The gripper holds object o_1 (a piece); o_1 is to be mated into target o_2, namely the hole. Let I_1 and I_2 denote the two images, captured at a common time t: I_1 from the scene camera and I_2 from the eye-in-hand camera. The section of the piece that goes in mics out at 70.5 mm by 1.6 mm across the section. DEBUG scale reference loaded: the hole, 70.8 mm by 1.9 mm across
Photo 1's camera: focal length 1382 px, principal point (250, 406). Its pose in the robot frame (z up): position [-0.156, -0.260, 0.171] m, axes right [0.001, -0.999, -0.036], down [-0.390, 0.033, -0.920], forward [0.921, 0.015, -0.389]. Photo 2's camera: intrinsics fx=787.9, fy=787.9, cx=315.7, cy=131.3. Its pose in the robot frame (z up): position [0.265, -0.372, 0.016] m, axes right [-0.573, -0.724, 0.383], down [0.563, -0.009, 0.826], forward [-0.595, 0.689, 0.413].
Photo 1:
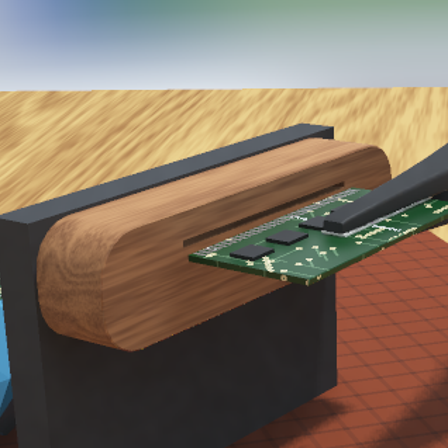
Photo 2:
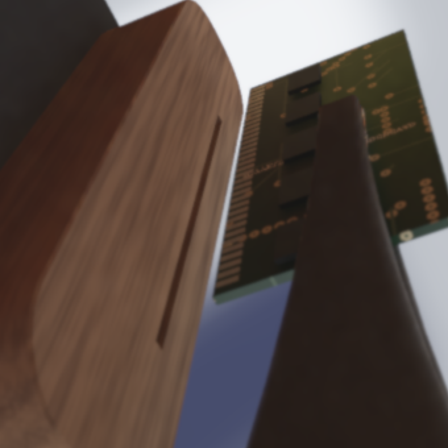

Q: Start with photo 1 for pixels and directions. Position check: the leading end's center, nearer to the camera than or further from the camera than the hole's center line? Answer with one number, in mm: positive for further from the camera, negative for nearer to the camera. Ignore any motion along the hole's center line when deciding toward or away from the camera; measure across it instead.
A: -6.2

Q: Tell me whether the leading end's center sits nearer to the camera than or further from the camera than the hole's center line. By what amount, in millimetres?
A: Nearer, 6.2 mm

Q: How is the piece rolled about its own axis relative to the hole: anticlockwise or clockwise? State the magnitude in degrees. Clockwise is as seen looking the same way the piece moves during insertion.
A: Anticlockwise, 1°

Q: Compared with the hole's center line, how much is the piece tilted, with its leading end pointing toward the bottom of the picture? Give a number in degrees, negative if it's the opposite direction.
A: 0
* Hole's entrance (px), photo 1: (269, 212)
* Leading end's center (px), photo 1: (275, 221)
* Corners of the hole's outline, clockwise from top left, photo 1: (185, 239), (342, 181), (342, 188), (186, 247)
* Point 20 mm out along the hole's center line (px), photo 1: (331, 222)
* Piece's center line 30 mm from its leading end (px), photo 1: (372, 238)
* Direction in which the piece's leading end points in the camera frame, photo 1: [-0.79, -0.22, 0.58]
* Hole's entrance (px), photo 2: (196, 205)
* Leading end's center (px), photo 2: (236, 173)
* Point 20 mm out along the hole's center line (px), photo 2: (301, 167)
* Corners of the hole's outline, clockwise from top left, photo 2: (217, 116), (221, 123), (163, 345), (157, 335)
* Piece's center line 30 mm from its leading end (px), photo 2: (392, 116)
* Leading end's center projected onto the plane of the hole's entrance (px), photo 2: (201, 186)
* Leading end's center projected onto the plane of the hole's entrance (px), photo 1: (254, 218)
